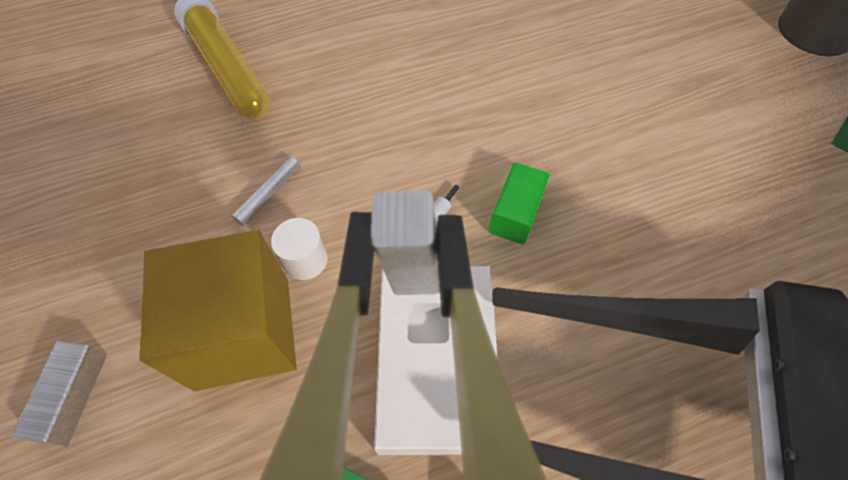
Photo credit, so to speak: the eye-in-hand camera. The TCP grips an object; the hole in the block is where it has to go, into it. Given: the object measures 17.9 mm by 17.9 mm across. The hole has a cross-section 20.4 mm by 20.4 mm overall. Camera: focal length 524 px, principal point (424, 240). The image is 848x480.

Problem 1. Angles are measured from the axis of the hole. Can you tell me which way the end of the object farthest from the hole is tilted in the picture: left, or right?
Left

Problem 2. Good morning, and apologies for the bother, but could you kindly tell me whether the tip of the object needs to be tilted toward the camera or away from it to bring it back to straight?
Toward

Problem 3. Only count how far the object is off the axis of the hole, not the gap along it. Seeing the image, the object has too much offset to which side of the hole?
The left

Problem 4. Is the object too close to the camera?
Yes.

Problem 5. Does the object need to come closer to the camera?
No.

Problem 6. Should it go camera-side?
No.
